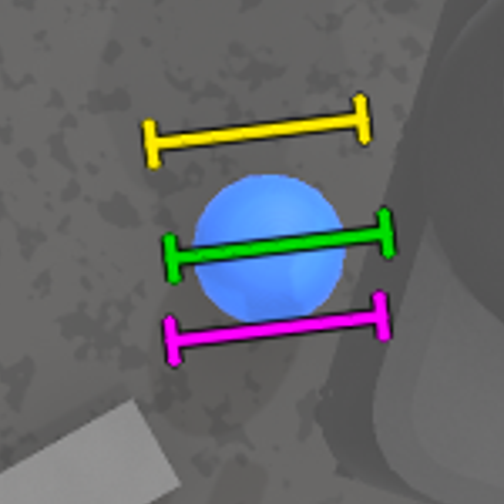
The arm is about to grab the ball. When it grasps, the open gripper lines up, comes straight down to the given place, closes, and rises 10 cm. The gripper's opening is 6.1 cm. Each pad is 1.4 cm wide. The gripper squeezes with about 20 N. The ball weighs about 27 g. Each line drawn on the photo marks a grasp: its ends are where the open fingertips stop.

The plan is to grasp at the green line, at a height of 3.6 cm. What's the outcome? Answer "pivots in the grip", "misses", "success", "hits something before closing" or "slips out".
slips out
